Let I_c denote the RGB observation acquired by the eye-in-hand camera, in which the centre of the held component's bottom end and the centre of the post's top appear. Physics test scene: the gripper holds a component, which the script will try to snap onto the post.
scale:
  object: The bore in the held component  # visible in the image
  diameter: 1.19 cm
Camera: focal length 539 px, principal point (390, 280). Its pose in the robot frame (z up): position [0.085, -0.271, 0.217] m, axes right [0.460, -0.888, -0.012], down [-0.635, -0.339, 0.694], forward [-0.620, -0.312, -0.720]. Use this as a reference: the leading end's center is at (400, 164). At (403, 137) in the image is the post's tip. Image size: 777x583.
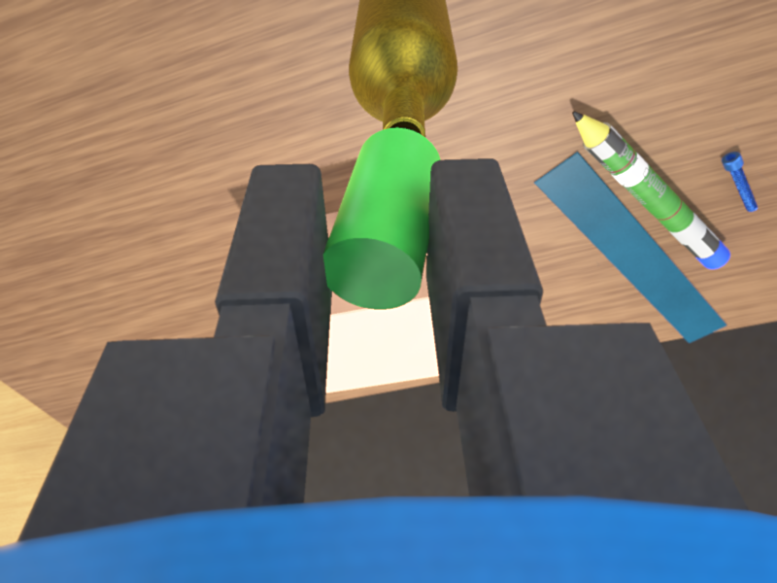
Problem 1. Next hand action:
Tilt the component's back end 9° to the right and 3° nearer to the camera, pivoting on its leading end. Shift the component 1 mm to the right and 5 mm further from the camera. Then guide it straight on.

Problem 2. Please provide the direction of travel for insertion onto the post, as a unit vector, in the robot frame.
[0.00, 0.00, -1.00]

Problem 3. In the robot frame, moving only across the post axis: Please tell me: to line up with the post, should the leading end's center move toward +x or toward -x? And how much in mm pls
-x, 4 mm

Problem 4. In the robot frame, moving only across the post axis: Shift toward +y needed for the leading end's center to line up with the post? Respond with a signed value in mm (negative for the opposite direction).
-3

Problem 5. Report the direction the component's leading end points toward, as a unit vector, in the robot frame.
[0.12, -0.11, -0.99]

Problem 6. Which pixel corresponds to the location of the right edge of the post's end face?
(425, 137)

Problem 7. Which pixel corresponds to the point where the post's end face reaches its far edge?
(404, 156)

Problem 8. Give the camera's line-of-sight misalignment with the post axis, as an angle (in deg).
29°

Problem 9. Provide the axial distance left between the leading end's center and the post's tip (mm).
19 mm

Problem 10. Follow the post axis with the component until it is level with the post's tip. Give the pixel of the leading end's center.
(399, 117)
